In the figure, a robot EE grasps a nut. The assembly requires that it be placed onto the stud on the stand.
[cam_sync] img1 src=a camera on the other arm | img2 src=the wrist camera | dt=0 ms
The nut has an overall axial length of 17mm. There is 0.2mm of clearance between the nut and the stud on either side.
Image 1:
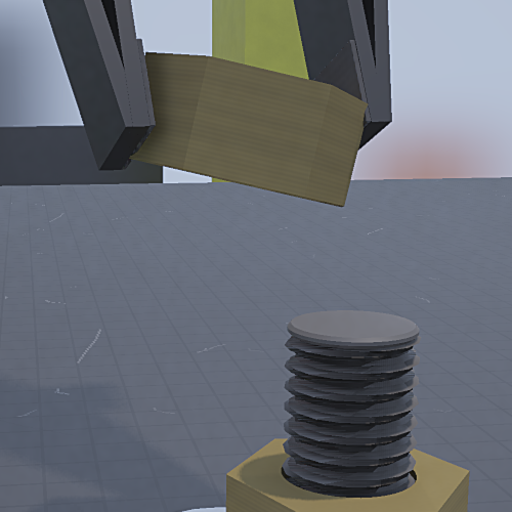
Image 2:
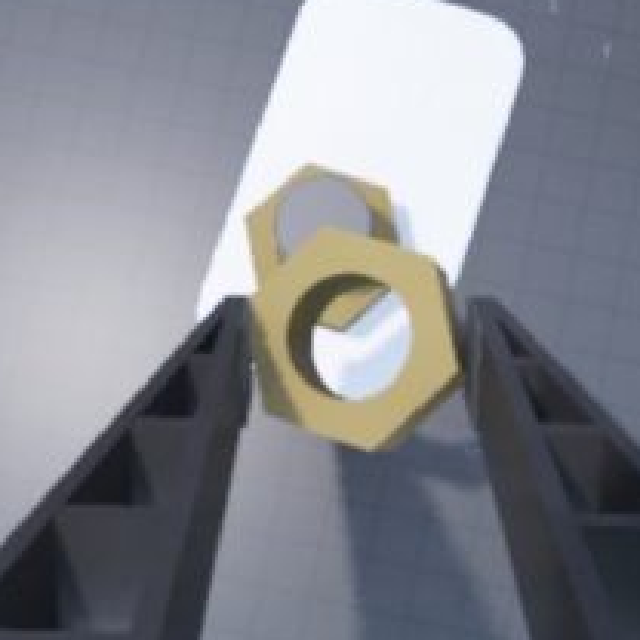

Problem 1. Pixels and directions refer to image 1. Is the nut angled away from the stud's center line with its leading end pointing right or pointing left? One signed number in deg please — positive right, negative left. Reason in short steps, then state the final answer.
Leading end at (233, 182)
10 mm back along its center line: (248, 121)
If it were straight, that would be at (234, 120)
The difference has a component of 13.5 px right
At about 6.23 px/mm, that's 13.5 / 6.23 = 2.2 mm
Its back end leans asin(2.2 / 10) = 13° that way, so its leading end points left
Answer: -13
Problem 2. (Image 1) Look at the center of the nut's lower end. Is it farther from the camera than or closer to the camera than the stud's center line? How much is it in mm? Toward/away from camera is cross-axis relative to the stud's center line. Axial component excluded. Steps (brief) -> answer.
Leading end at (233, 182), stud at (352, 323)
Gap along the axis ≈ 18.7 mm
Pushed straight on, it lands at (233, 295)
Its miss has a component of 25.2 px farther from the camera
Scale that way ≈ 1.33 px/mm
Offset = 25.2 / 1.33 = 18.9 mm
Answer: Farther, 18.9 mm
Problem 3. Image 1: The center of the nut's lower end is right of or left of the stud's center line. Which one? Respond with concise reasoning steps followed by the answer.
Leading end at (233, 182), stud at (352, 323)
Gap along the axis ≈ 18.7 mm
Pushed straight on, it lands at (233, 295)
Its miss has a component of 119.8 px left
Scale that way ≈ 6.43 px/mm
Offset = 119.8 / 6.43 = 18.6 mm
Answer: Left
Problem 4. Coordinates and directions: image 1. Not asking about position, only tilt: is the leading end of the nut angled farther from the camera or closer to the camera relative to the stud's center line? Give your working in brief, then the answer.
If it were straight, the nut would be seen about 85° from end-on
It's seen about 90° from end-on
Its back end leans 90 - 85 = 5° farther from the camera, so its leading end points closer to the camera
Answer: Closer
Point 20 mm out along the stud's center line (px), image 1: (356, 187)
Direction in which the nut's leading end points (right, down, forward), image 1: [-0.22, 0.97, 0.12]
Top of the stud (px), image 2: (323, 222)
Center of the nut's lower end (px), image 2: (370, 344)
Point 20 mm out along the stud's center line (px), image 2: (321, 200)
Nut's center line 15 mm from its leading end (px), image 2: (350, 336)
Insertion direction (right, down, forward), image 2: [0.02, 0.17, 0.99]
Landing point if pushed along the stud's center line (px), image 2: (367, 353)
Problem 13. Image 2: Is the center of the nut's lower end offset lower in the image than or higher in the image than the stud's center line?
Lower
